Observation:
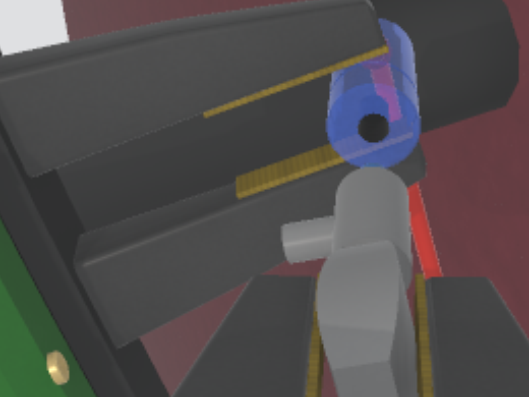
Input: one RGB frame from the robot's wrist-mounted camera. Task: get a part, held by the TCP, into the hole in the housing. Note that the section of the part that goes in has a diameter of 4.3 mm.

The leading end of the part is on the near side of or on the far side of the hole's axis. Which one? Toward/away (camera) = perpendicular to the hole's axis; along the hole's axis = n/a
Far side
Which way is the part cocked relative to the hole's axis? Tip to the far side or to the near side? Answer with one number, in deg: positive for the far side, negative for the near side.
-1
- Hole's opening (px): (373, 128)
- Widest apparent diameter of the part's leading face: 26 px
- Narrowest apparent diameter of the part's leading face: 23 px
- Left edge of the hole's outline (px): (357, 128)
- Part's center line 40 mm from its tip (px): (369, 346)
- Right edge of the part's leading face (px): (385, 174)
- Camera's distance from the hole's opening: 15.3 cm
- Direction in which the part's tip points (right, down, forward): [0.01, -0.40, 0.92]
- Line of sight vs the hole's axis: 23°
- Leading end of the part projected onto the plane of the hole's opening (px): (372, 149)
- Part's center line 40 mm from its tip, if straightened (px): (371, 343)
